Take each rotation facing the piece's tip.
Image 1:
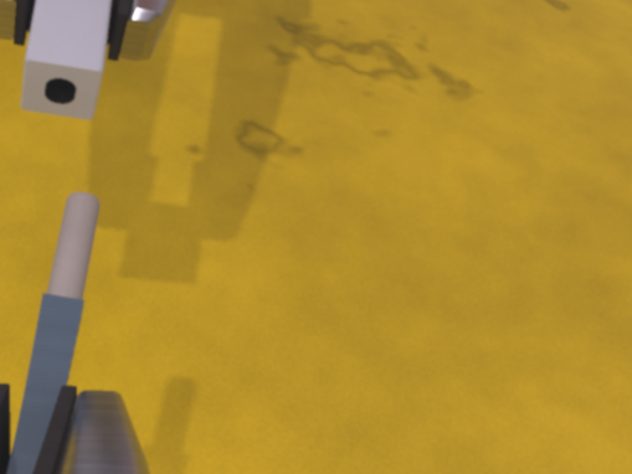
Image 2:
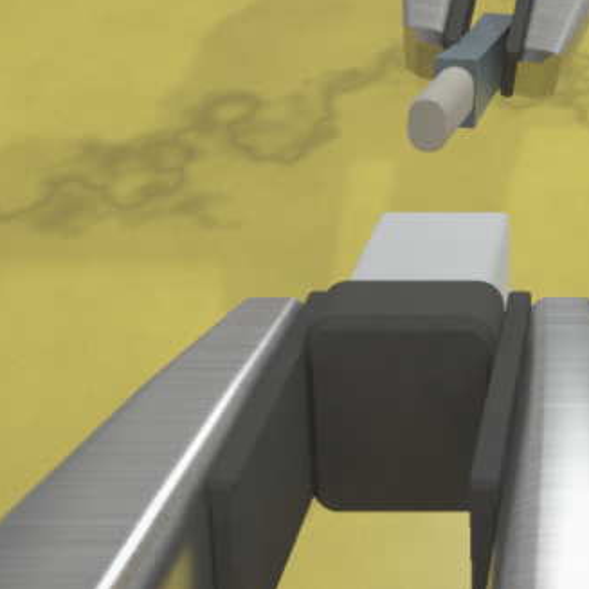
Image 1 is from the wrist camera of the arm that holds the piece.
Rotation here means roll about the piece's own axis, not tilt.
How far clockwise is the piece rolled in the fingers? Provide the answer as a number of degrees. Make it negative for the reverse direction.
-8
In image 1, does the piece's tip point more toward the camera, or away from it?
away
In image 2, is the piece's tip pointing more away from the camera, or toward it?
toward
